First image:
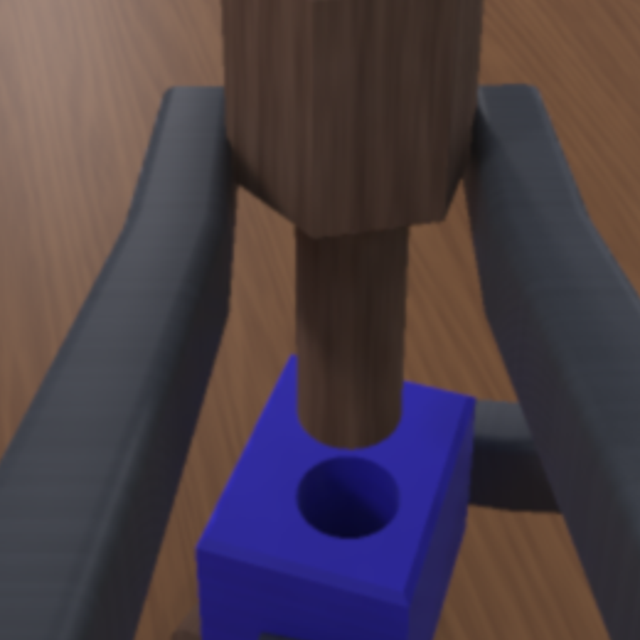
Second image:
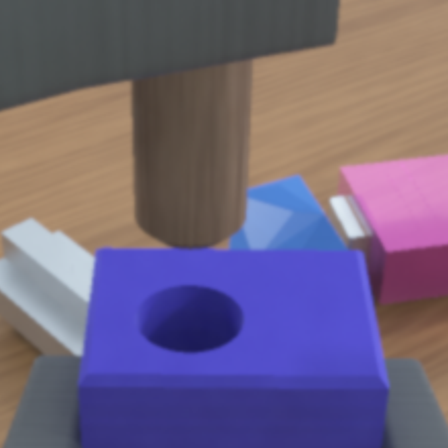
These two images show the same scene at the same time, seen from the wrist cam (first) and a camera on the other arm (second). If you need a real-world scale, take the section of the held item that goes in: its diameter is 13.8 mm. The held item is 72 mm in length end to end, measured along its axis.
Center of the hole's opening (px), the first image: x=348, y=496
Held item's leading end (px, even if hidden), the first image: x=349, y=420
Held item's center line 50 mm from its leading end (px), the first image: x=353, y=102
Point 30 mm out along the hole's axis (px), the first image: x=350, y=330
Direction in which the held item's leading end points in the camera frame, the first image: [0.00, 0.86, 0.50]
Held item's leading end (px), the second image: x=190, y=227
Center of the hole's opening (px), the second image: x=189, y=317
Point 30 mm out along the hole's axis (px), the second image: x=191, y=114
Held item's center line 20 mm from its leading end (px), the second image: x=191, y=81
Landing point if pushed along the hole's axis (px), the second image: x=189, y=317
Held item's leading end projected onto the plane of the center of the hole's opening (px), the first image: x=348, y=496
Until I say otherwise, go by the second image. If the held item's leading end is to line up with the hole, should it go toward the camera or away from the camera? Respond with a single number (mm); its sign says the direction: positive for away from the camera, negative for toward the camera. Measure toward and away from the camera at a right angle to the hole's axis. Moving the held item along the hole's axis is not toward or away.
0.0
